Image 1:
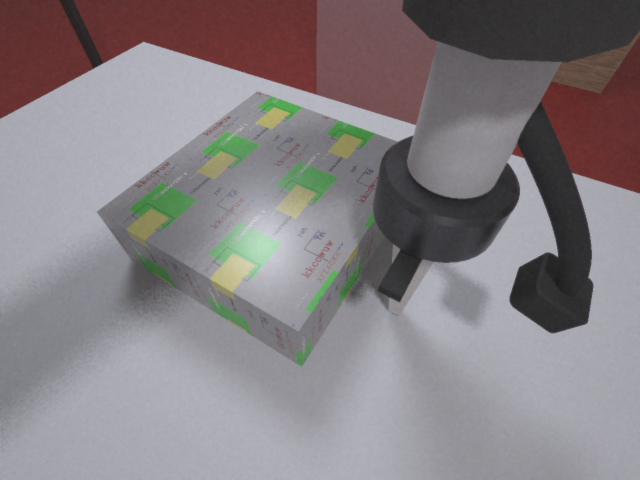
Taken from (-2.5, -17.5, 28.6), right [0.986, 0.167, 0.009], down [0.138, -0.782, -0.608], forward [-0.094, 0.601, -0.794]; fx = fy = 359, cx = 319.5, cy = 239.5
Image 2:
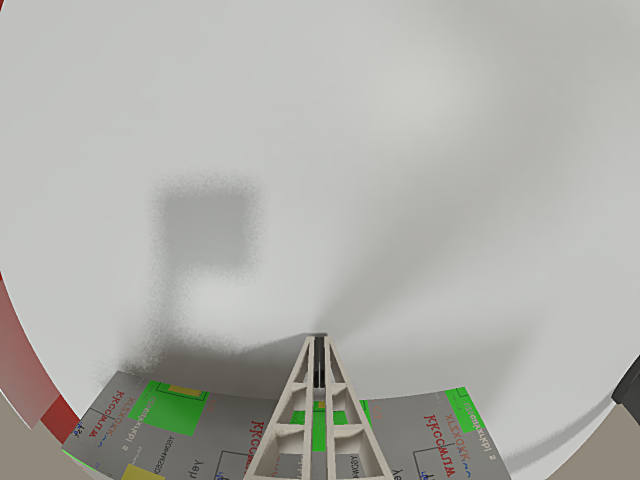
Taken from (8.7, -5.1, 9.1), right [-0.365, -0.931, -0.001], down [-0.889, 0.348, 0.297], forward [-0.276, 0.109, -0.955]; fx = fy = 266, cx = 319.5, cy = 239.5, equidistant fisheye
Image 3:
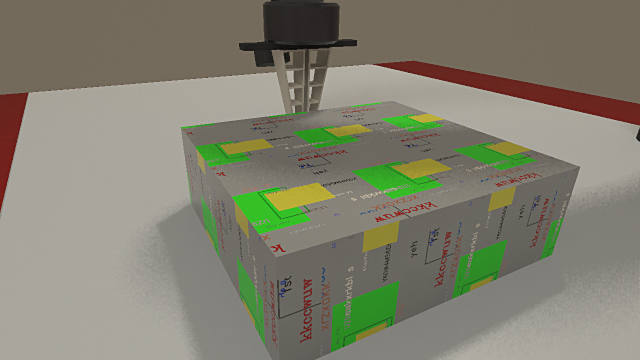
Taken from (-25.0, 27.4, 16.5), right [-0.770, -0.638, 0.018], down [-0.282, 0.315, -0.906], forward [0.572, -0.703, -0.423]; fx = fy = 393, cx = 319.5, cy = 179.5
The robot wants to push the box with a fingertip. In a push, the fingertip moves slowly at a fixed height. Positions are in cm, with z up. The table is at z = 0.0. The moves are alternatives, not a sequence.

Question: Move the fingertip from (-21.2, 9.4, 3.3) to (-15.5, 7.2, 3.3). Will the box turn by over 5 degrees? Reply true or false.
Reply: false

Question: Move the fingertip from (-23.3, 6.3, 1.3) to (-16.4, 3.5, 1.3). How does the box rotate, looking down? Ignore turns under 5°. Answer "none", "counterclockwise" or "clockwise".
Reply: counterclockwise

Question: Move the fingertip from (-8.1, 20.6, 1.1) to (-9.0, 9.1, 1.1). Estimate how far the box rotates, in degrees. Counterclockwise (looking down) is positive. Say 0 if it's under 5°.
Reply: 0

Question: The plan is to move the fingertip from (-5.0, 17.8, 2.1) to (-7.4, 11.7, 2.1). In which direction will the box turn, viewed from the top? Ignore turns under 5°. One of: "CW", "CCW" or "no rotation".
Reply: no rotation

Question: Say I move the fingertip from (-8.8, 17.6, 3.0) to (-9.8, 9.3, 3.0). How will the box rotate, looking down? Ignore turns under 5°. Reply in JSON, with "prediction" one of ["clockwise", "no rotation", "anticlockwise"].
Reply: {"prediction": "no rotation"}

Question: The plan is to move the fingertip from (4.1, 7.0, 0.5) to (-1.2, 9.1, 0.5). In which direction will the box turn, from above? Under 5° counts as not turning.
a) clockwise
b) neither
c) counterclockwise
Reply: c

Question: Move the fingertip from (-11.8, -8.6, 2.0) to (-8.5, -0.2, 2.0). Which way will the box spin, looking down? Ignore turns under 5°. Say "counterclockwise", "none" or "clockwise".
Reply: counterclockwise

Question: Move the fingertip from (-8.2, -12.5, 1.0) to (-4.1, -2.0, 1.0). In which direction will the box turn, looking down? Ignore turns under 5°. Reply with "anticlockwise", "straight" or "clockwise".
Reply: anticlockwise

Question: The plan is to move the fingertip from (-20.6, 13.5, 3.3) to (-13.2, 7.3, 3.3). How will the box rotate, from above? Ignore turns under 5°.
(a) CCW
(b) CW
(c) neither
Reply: c

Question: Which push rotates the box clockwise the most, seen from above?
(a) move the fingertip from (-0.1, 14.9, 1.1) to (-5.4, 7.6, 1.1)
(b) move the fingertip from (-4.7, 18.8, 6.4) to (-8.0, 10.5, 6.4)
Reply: (a)

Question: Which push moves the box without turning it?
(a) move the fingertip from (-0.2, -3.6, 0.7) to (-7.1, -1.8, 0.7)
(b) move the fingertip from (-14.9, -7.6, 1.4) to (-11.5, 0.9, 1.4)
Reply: (b)
